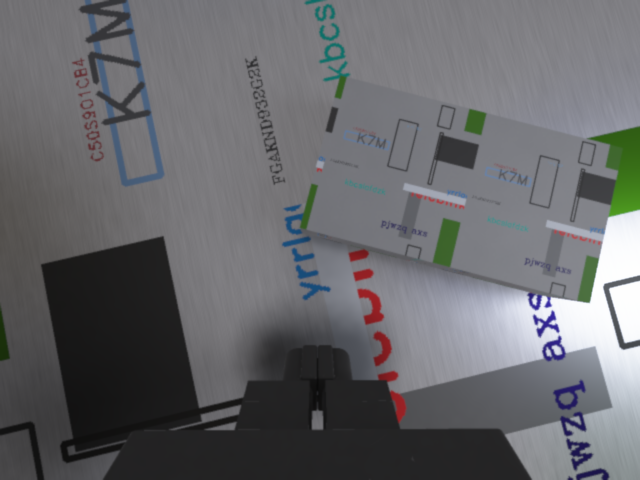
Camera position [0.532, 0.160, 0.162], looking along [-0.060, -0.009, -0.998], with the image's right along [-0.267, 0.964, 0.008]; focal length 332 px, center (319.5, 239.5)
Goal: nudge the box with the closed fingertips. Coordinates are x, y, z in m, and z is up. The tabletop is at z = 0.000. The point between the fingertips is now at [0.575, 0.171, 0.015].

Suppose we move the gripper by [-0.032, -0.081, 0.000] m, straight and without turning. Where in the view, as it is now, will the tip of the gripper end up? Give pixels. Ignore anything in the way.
[161, 241]

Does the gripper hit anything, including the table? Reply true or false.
false
